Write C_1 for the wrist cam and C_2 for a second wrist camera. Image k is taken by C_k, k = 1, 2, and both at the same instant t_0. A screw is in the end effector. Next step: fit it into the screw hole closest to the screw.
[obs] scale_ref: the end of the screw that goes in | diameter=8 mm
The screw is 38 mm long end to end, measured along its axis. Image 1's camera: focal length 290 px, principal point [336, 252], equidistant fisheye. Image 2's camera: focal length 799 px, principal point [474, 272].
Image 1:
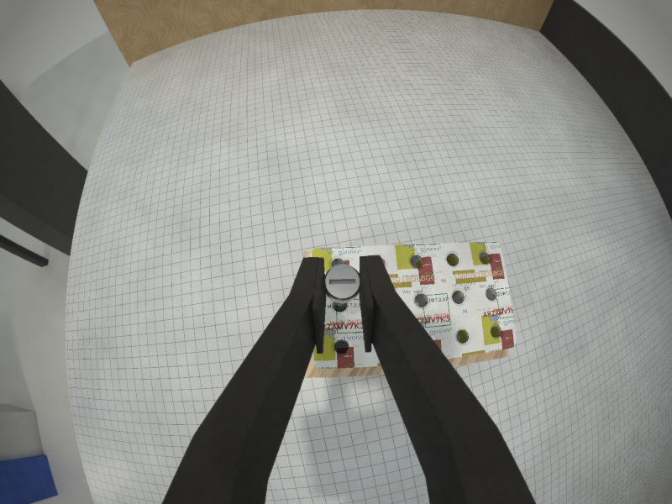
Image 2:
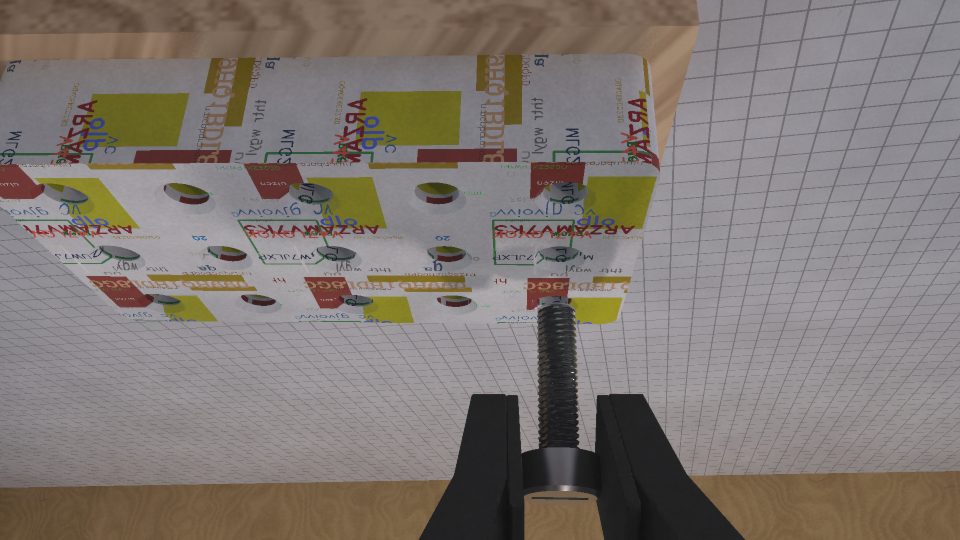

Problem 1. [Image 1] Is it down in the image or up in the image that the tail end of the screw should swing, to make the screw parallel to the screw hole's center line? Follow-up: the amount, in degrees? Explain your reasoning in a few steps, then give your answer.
Tip at [341, 299]
30 mm back along its center line: [342, 286]
If it were straight, that would be at [342, 286]
The difference has a component of 0.0 px down in the image
At about 2.3 px/mm, that's 0.0 / 2.3 = 0.0 mm
Its tail end leans asin(0.0 / 30) = 0° that way
So: 0 degrees
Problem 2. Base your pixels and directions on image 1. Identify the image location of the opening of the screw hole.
[339, 304]
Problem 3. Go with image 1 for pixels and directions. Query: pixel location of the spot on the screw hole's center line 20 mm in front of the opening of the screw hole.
[340, 297]
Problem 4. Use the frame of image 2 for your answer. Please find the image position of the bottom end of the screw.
[556, 309]
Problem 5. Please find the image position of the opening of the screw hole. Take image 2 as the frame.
[559, 259]
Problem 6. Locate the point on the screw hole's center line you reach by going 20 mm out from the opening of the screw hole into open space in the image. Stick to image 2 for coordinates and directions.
[561, 348]
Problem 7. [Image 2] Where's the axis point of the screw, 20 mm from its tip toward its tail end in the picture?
[558, 404]
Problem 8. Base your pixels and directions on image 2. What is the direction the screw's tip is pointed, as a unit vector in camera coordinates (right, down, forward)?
[0.03, -0.89, 0.45]
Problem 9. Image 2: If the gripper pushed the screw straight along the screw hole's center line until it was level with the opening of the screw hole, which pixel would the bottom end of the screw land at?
[555, 261]
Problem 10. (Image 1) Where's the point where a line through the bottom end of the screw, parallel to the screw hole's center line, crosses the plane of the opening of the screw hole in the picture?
[341, 302]
